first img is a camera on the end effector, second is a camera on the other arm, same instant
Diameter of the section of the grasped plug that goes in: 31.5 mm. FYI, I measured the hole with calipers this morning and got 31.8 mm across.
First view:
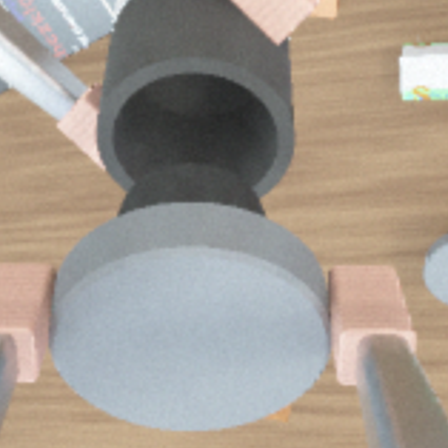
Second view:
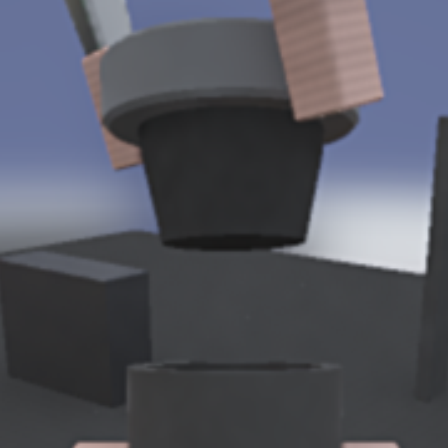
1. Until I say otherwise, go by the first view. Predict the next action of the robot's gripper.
It's lined up and straight, so slide it straight in.
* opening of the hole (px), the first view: [195, 142]
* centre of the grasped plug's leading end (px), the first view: [192, 218]
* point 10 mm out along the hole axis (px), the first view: [193, 176]
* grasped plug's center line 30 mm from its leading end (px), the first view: [191, 350]
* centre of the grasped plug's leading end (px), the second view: [234, 243]
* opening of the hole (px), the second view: [235, 366]
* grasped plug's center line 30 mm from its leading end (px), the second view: [230, 66]
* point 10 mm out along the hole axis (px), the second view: [234, 309]
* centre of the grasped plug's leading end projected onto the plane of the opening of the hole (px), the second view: [234, 366]
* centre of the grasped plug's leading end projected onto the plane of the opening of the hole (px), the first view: [195, 142]
